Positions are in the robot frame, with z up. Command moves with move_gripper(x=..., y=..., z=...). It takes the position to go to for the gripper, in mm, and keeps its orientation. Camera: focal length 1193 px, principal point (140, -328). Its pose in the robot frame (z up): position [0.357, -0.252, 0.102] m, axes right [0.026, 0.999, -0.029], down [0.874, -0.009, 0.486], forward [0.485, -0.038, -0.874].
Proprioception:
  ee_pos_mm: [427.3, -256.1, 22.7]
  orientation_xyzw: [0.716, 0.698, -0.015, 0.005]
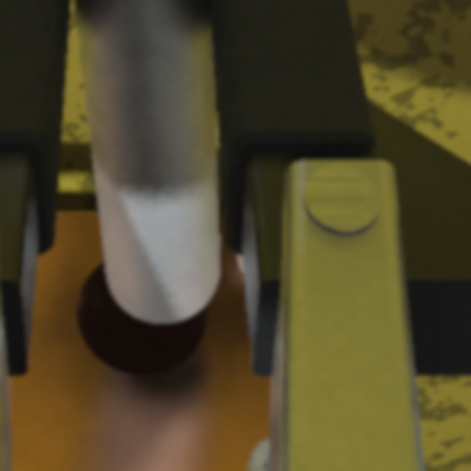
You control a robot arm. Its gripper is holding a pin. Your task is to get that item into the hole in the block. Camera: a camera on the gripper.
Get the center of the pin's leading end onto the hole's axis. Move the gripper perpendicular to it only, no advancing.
move_gripper(x=427.2, y=-258.2, z=21.7)
